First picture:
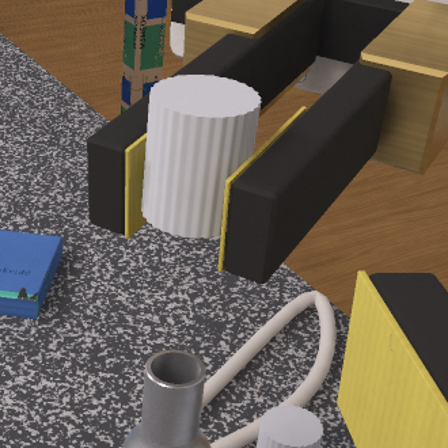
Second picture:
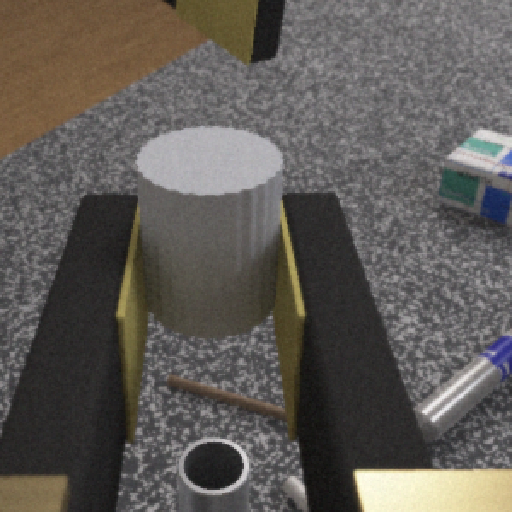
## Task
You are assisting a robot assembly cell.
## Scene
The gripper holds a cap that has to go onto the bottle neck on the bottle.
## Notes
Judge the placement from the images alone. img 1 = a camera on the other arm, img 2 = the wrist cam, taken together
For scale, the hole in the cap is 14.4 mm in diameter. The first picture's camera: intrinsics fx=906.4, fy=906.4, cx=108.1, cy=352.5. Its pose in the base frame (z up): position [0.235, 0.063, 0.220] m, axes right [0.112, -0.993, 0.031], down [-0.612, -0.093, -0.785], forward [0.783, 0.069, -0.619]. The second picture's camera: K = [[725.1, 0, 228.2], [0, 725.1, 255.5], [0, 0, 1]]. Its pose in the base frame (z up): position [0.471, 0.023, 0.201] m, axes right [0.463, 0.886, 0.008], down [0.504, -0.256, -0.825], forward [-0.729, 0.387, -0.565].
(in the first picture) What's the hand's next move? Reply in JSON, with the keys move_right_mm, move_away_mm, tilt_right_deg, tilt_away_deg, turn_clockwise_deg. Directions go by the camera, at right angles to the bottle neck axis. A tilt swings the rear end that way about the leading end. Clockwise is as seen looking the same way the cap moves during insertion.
{"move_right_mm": -0.3, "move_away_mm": 0.1, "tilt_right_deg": -1, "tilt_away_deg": -1, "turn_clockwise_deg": 0}
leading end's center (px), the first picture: [192, 212]
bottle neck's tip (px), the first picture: [175, 367]
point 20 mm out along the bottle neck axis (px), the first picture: [183, 293]
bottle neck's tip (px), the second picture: [213, 465]
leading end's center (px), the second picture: [211, 296]
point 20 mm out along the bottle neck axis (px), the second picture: [213, 386]
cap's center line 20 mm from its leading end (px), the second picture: [209, 181]
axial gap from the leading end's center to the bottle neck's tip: 0.039 m
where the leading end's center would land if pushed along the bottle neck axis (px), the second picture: [212, 465]
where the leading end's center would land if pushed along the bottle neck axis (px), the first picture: [176, 368]
